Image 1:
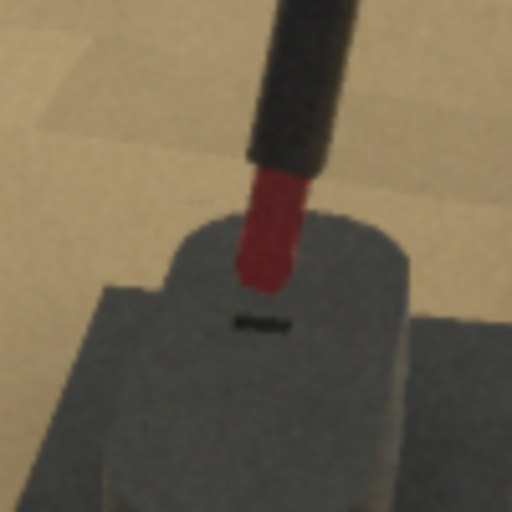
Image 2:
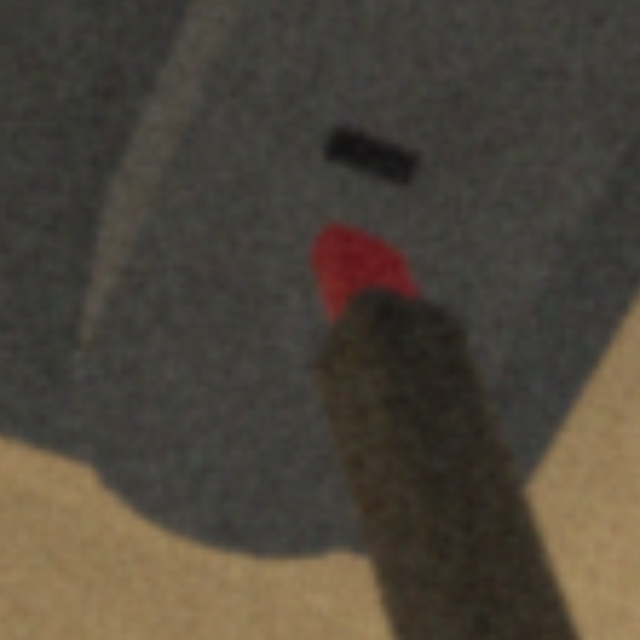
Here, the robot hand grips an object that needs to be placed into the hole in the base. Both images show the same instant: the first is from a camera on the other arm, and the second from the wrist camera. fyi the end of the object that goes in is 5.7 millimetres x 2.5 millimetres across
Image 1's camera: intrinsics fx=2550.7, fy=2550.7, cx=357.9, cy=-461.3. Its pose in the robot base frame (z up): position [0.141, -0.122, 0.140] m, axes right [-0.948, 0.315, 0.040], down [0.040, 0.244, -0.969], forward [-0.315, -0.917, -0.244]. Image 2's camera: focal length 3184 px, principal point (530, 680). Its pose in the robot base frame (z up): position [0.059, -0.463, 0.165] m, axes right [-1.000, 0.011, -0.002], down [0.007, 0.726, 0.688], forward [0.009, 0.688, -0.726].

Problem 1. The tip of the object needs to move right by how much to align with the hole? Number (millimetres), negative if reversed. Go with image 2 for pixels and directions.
1

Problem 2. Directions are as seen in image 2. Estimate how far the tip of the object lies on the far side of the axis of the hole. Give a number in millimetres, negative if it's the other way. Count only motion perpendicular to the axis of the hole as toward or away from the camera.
2

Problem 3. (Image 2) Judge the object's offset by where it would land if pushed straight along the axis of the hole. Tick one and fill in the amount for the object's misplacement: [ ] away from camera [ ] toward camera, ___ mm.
Away from camera, 2 mm

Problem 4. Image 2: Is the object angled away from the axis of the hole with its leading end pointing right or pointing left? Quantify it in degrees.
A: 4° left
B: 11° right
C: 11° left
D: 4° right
C

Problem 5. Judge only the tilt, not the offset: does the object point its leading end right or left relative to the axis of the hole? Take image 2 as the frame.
left

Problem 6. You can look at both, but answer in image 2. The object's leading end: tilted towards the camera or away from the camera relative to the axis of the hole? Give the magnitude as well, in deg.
away, 8°

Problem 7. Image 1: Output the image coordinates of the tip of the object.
(259, 288)

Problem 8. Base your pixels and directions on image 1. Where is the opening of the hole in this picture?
(261, 324)

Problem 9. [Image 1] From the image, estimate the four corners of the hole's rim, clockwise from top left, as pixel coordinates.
(235, 314), (292, 320), (288, 334), (230, 329)

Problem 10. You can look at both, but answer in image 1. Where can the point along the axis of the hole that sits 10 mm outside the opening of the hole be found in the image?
(264, 237)

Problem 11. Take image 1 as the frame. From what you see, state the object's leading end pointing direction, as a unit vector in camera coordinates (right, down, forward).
[-0.20, 0.98, 0.07]

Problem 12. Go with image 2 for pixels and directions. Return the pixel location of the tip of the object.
(351, 240)

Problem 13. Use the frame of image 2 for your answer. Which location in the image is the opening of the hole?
(371, 156)

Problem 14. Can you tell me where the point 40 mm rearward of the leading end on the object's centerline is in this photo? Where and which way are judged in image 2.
(473, 604)

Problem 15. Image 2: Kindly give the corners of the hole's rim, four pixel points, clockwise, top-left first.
(335, 123), (423, 156), (406, 189), (319, 157)

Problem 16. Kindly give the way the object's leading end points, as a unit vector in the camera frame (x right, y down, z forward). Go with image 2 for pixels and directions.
[-0.20, -0.59, 0.78]

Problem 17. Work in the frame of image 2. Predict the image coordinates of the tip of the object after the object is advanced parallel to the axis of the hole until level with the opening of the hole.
(355, 188)

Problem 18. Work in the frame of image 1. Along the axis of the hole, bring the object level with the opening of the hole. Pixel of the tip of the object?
(257, 338)
